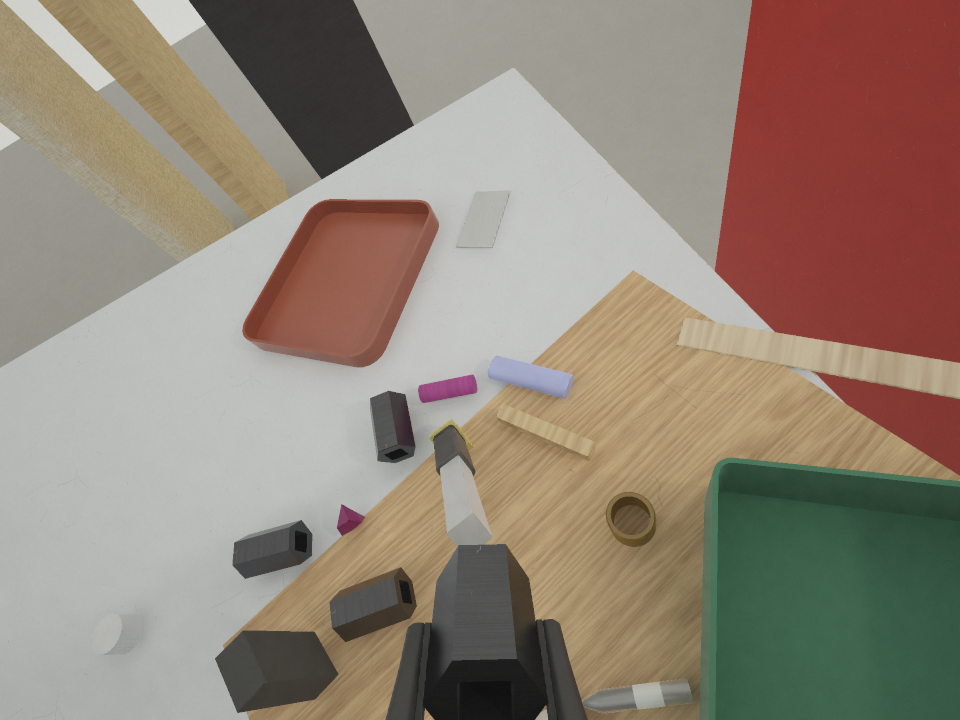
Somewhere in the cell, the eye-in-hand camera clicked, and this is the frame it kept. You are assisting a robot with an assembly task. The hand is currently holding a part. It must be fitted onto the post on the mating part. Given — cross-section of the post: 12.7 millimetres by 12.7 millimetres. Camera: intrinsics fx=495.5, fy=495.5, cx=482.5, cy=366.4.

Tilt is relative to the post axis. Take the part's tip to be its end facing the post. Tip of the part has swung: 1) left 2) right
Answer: 2

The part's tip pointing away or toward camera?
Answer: toward

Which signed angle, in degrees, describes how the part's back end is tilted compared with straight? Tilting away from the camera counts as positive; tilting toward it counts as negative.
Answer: +8°

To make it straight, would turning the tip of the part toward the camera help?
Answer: No

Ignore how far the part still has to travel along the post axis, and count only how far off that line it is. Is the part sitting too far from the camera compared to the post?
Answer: Yes

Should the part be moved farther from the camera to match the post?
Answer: No

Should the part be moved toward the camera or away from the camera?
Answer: toward the camera

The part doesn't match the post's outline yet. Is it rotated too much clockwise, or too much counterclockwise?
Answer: It's rotated too much clockwise.

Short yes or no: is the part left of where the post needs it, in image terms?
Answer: No
